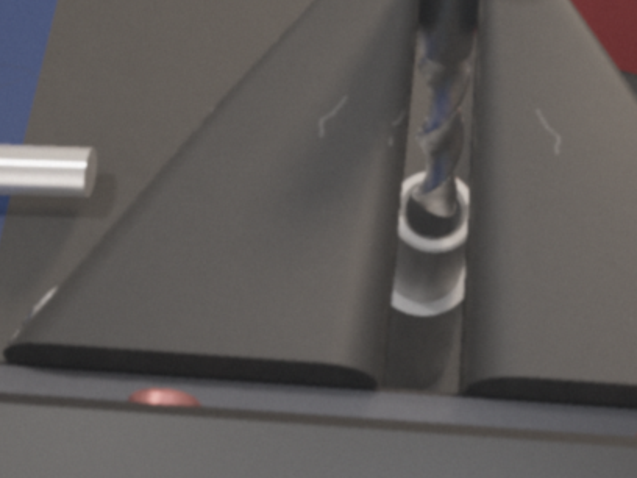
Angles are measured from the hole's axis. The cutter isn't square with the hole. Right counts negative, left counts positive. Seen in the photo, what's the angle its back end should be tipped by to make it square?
-3°

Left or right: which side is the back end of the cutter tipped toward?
Left

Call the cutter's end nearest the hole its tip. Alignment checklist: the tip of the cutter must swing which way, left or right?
left
